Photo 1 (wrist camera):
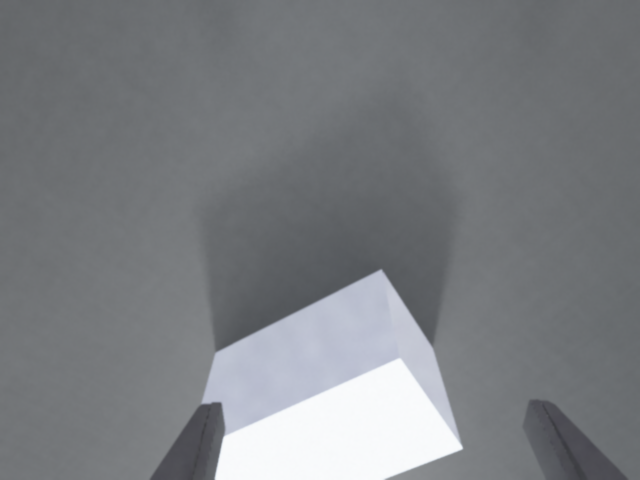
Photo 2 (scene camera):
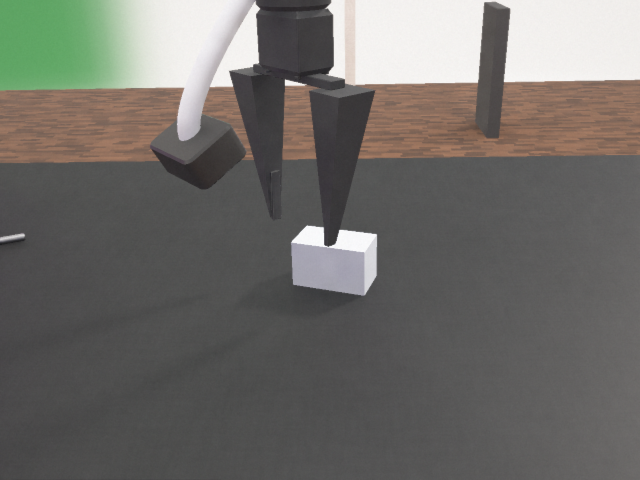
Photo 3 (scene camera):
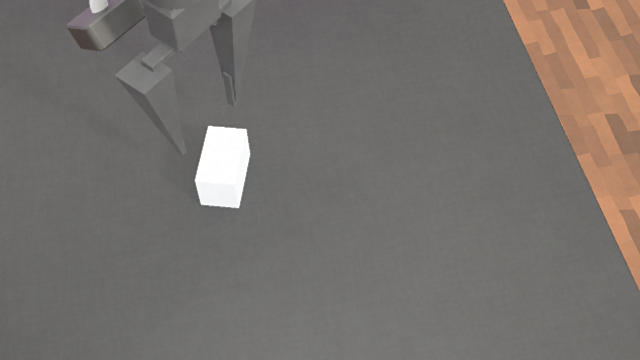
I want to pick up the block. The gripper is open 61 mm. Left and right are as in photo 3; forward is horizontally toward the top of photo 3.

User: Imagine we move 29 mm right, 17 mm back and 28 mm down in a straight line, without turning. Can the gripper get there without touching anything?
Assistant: No.
